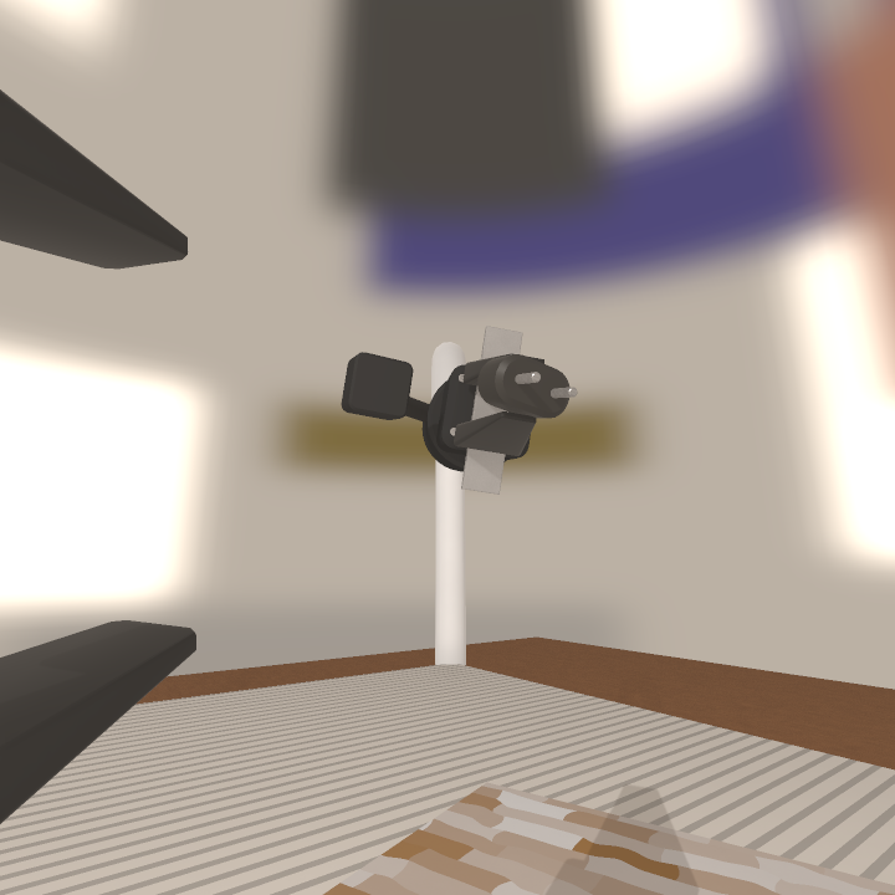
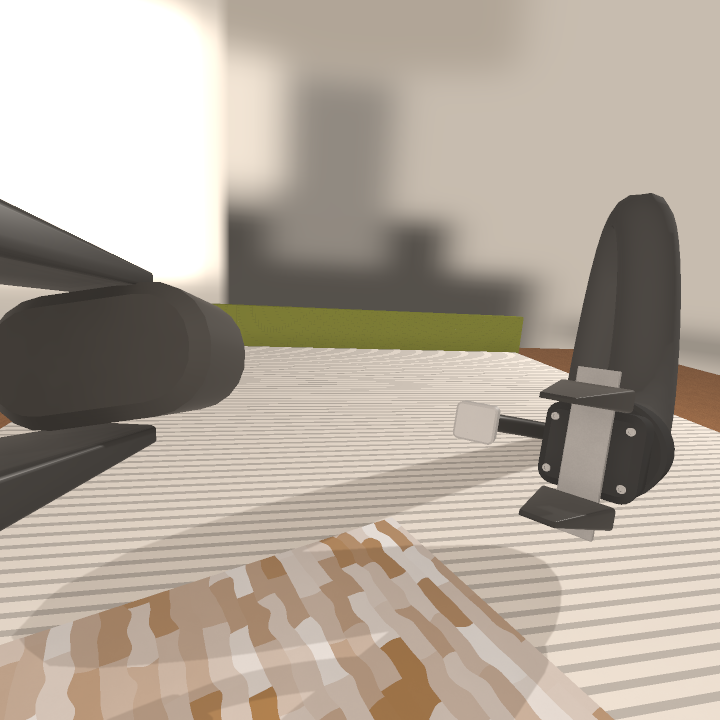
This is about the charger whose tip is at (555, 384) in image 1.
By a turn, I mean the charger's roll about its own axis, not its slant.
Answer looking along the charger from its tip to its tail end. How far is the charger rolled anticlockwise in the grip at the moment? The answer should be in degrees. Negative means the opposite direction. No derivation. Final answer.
-7
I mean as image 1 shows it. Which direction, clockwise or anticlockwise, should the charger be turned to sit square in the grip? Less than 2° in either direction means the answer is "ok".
anticlockwise
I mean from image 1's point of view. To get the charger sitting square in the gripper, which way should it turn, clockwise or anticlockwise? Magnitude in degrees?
anticlockwise, 7°
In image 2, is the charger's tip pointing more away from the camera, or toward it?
away
